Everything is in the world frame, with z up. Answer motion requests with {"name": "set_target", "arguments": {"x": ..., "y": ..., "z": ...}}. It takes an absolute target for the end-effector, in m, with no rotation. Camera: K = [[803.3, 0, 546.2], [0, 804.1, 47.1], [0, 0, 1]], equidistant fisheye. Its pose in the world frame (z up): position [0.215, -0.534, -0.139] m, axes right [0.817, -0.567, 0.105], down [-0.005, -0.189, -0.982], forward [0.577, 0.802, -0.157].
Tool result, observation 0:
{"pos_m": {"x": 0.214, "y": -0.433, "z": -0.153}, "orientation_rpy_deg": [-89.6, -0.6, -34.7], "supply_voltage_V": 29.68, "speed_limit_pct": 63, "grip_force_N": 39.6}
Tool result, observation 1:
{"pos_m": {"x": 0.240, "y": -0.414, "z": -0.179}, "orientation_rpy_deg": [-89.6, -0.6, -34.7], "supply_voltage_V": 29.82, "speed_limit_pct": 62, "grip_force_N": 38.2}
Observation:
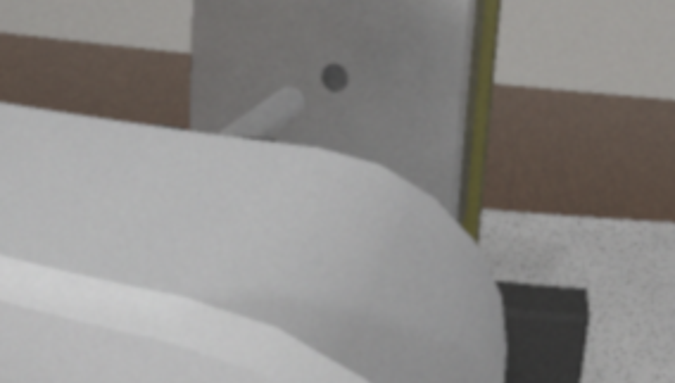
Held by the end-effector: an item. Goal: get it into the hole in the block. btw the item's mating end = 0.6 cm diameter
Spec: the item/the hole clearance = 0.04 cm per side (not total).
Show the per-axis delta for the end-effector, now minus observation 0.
{"x": 0.026, "y": 0.019, "z": -0.026}
